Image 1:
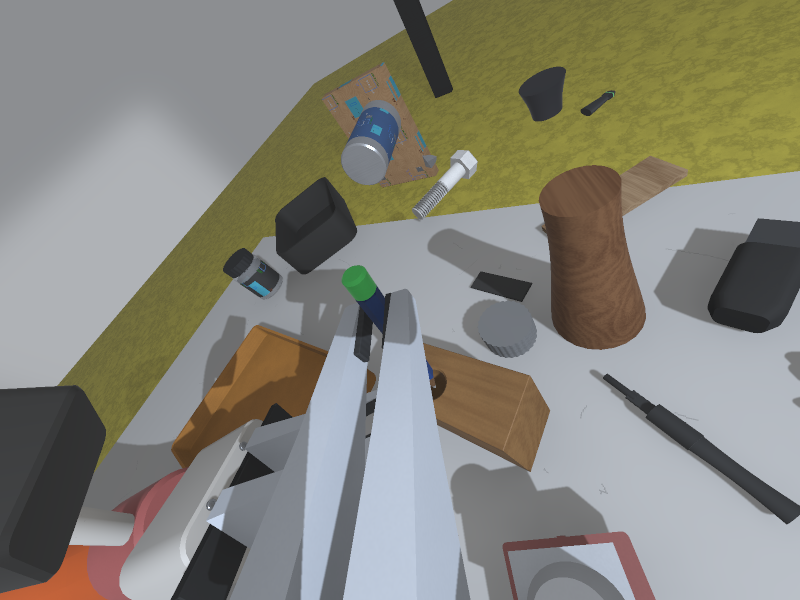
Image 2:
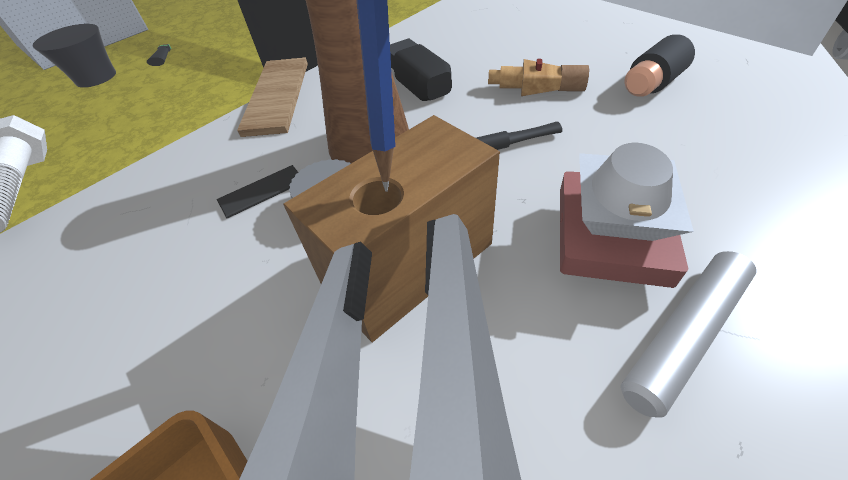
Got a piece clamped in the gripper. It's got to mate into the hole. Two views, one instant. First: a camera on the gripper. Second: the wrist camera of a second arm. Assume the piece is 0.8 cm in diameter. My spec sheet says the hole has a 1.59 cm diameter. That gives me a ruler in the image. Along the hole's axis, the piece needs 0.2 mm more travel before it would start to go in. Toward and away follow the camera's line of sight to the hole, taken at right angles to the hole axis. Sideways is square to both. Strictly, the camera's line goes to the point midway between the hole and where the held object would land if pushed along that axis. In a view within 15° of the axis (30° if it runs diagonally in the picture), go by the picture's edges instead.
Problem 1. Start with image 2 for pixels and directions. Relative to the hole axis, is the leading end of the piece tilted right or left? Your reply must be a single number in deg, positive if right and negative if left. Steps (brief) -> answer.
Leading end at (386, 190)
50 mm back along its center line: (373, 21)
If it were straight, that would be at (355, 33)
The difference has a component of 20.4 px right
At about 4.19 px/mm, that's 20.4 / 4.19 = 4.9 mm
Its back end leans asin(4.9 / 50) = 6° that way, so its leading end points left
Final answer: -6

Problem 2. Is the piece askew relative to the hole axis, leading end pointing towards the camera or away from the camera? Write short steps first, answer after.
If it were straight, the piece would be seen about 48° from end-on
It's seen about 56° from end-on
Its back end leans 56 - 48 = 8° away from the camera, so its leading end points towards the camera
Final answer: towards

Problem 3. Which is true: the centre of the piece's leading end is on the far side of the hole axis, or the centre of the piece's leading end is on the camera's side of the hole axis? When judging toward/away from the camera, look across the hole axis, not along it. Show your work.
Image 2: leading end at (386, 190), hole at (376, 195)
Image 1: leading end at (435, 387), hole at (430, 383)
Let g be the gap along the axis, d the offset away from image 2's camera, and s the offset to the right in image 2
s ≈ 3.4 mm
In image 2 it looks 0.8 mm out along the axis: 0.73 g + 0.68 d - 0.01 s = 0.8
In image 1 it looks 0.0 mm across the axis (down is positive): -0.96 d + 0.26 s = 0.0
Solving: g = 0.3 mm, d = 0.9 mm
Final answer: far side

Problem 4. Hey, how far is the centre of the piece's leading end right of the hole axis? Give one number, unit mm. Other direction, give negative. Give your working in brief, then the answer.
Leading end at (386, 190), hole at (376, 195)
Gap along the axis ≈ 0.2 mm
Pushed straight in, it lands at (386, 191)
Its miss has a component of 10.5 px right
Scale that way ≈ 3.09 px/mm
Offset = 10.5 / 3.09 = 3.4 mm
Final answer: 3.4
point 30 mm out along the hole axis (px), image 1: (401, 359)
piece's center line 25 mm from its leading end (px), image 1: (420, 367)
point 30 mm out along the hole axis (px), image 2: (358, 114)
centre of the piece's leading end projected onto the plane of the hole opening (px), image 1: (435, 387)
